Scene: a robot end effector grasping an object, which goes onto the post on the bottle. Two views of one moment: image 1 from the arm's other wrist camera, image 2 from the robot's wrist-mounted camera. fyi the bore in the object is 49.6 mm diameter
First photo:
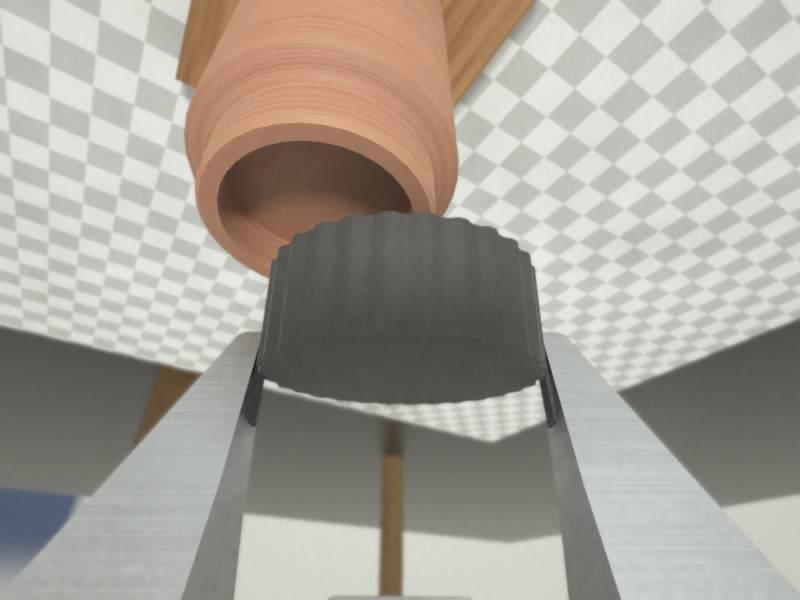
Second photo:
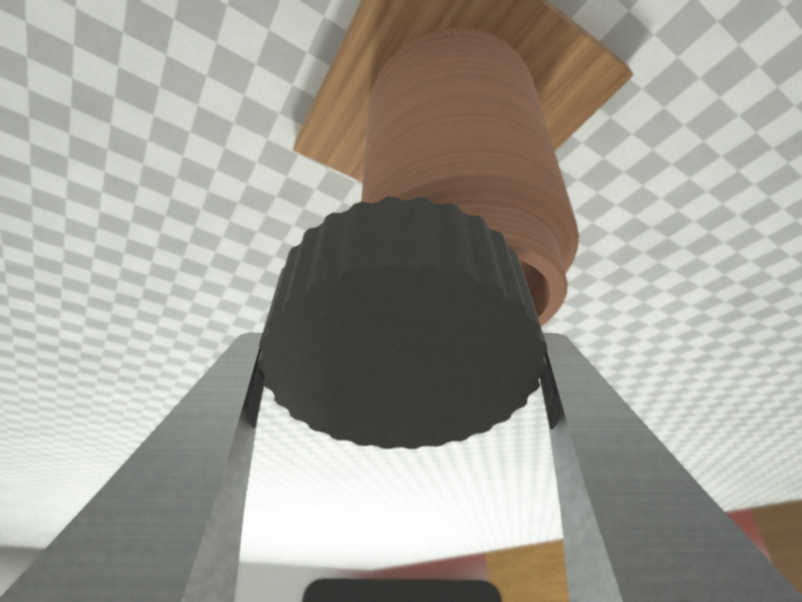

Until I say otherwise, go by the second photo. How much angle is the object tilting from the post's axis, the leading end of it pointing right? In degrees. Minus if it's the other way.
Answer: -2

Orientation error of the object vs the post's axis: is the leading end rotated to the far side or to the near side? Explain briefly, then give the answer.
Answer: If it were straight, the object would be seen about 55° from end-on
It's seen about 43° from end-on
Its rear end leans 55 - 43 = 12° to the near side, so its leading end points to the far side
Answer: Far side

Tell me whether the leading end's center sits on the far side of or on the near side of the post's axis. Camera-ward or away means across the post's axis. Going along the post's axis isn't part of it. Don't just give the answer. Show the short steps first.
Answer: The second photo: leading end at (402, 304), post at (469, 305)
The first photo: leading end at (402, 284), post at (318, 224)
Let g be the gap along the axis, d the offset away from the second photo's camera, and s the offset to the right in the second photo
s ≈ -16.0 mm
In the second photo it looks -1.7 mm out along the axis: 0.82 g + 0.57 d + 0.05 s = -1.7
In the first photo it looks 9.4 mm out along the axis: 0.72 g - 0.65 d + 0.24 s = 9.4
Solving: g = 7.4 mm, d = -12.2 mm
Answer: Near side

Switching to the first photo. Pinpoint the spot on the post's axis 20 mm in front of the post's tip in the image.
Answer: (306, 305)

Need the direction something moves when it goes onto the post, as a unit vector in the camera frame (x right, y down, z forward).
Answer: [0.00, -0.81, 0.58]

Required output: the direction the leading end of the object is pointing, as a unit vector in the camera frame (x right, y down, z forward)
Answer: [0.01, -0.92, 0.40]

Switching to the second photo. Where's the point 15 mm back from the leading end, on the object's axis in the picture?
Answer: (402, 355)

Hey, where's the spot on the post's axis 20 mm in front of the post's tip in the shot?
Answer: (477, 377)

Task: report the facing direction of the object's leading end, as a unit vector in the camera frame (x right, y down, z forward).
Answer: [-0.01, -0.67, 0.74]

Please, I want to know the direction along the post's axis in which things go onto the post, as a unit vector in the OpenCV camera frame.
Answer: [0.00, -0.81, 0.58]

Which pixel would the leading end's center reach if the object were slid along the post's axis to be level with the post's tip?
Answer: (402, 278)

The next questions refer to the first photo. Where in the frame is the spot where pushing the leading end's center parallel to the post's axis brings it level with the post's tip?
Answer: (402, 258)

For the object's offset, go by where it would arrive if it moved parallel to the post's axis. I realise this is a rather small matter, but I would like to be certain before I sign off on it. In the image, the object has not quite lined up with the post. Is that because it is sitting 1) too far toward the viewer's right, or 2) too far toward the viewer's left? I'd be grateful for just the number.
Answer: 1
